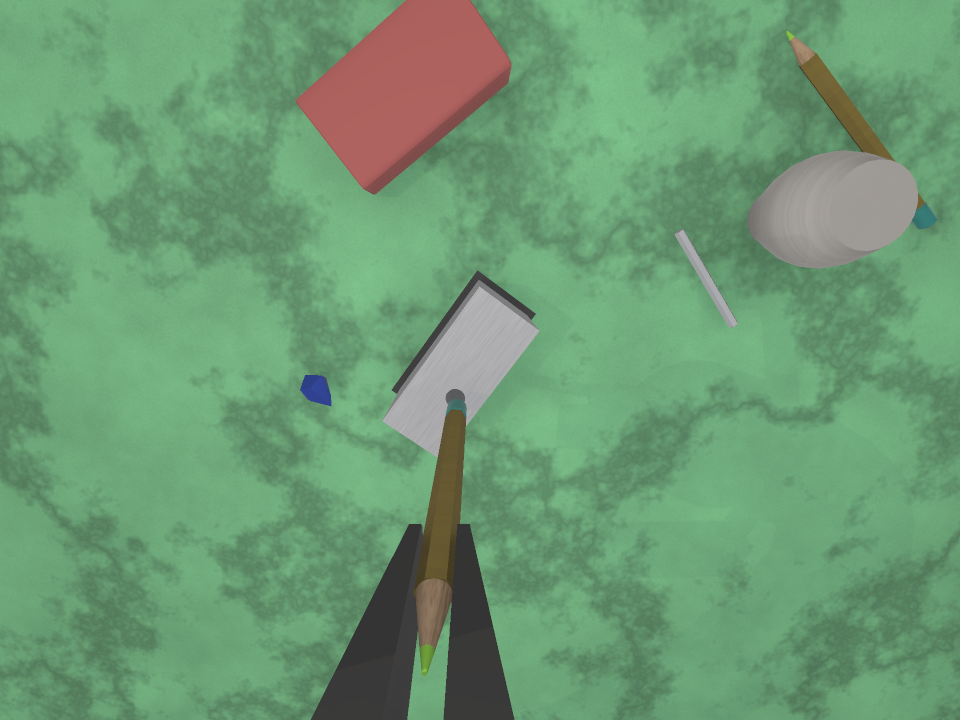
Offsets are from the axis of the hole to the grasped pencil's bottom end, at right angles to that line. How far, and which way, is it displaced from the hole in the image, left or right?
1.2 mm right
